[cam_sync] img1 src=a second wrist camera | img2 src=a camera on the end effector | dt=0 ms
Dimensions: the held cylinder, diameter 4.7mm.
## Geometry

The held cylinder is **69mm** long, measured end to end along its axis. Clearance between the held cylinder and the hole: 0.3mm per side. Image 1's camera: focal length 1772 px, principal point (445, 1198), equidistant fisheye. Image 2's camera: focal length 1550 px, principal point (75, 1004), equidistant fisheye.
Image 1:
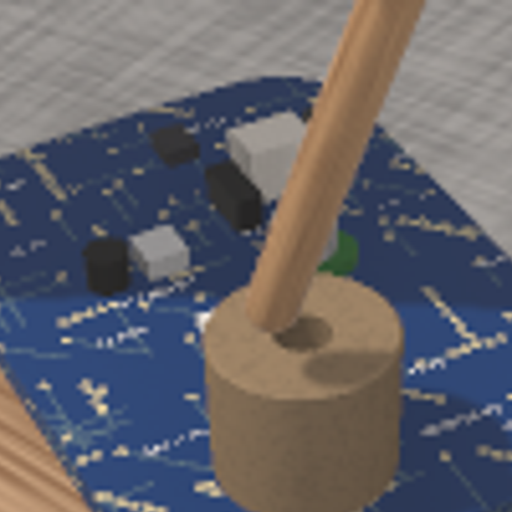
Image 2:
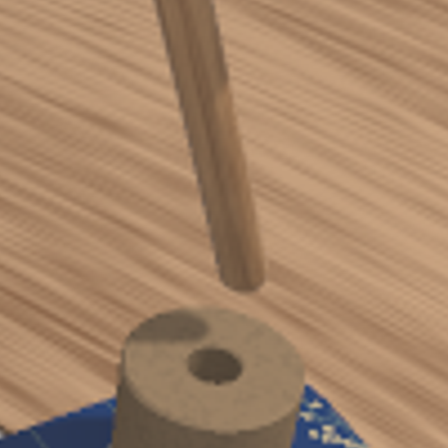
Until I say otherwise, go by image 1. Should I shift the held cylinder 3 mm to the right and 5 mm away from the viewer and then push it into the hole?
No. Tilt the held cylinder's rear end 16.2° to the left, pivoting on its tip. Then make that move, and push it straight in.
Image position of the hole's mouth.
(303, 330)
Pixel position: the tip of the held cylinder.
(265, 325)
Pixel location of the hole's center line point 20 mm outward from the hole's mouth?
(300, 151)
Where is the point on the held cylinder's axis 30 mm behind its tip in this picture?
(372, 45)
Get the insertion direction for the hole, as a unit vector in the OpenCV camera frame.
[-0.05, 0.36, 0.93]
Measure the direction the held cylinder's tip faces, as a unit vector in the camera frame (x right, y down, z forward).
[-0.33, 0.33, 0.89]
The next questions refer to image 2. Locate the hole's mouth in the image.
(213, 363)
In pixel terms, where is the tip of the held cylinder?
(247, 287)
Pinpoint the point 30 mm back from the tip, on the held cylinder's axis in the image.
(188, 24)
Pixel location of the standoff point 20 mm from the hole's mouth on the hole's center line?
(241, 198)
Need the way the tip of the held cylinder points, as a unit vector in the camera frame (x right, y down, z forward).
[0.23, 0.40, 0.89]
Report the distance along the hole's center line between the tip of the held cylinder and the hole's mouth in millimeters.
5 mm
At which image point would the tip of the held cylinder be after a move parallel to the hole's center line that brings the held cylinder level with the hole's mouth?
(239, 328)
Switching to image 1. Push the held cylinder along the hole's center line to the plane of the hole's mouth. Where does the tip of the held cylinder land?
(267, 370)
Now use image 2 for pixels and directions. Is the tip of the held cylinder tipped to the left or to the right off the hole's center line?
Right
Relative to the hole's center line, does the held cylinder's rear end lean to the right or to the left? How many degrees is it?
Left, 16.2°
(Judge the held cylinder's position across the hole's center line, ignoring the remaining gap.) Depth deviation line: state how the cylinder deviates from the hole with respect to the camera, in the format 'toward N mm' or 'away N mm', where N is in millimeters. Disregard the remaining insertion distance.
away 6 mm
